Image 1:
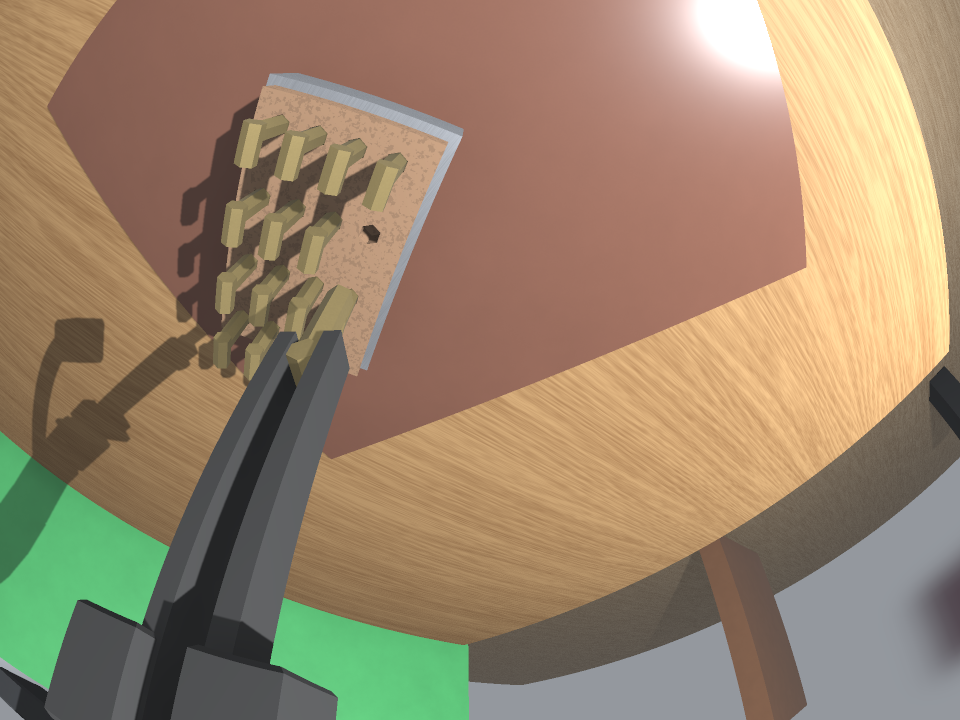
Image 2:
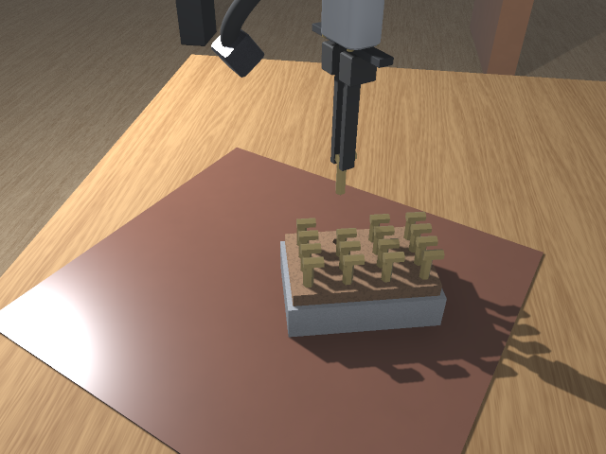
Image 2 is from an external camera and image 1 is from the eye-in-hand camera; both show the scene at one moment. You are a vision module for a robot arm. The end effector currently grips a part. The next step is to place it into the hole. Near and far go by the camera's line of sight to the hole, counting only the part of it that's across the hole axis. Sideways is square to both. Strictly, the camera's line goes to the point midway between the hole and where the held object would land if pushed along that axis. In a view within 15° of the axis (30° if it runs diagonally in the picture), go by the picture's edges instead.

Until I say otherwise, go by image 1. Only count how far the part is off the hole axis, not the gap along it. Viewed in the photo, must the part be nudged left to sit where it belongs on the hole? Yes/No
Yes
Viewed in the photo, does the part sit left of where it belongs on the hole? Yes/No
No
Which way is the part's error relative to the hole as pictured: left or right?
Right
